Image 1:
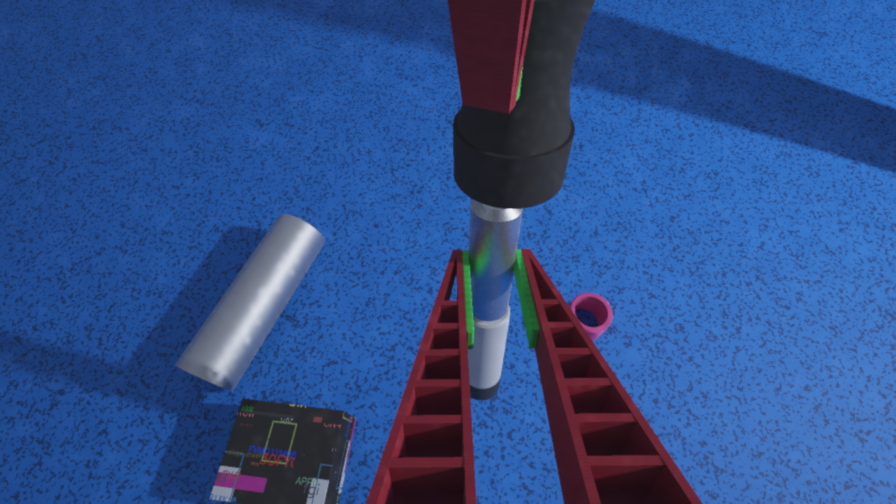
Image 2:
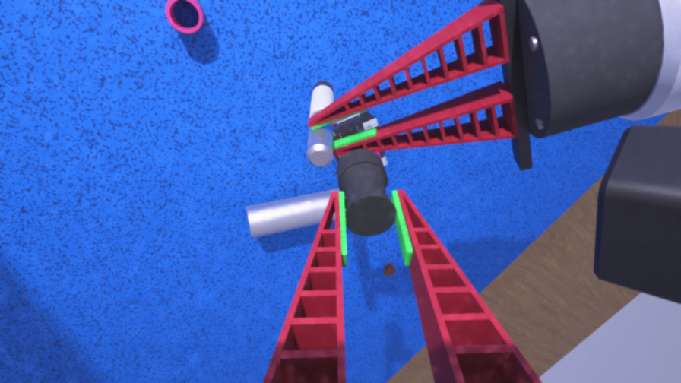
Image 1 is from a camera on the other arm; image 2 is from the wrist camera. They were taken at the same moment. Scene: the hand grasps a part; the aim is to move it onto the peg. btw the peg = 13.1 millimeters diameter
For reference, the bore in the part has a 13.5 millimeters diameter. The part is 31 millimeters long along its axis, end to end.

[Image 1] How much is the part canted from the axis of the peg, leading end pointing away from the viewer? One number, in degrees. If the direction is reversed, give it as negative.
+3

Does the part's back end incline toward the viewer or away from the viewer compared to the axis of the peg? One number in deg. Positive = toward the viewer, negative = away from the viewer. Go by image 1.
+3

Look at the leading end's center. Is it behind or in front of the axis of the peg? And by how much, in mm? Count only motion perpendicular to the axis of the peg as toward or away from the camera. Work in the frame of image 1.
18.9 mm in front

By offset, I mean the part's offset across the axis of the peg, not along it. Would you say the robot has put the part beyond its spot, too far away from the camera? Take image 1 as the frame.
No

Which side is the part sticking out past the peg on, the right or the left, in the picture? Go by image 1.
right
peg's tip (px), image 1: [497, 198]
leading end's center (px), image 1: [507, 174]
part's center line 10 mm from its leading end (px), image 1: [513, 124]
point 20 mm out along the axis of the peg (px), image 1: [504, 123]
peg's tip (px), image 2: [319, 158]
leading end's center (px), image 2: [360, 169]
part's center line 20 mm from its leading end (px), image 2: [366, 198]
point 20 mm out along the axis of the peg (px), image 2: [318, 182]
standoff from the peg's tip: 19.9 mm
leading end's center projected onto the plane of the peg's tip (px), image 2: [356, 145]
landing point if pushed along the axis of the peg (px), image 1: [499, 252]

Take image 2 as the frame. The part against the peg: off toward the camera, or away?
toward the camera

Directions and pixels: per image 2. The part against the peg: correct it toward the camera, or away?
away
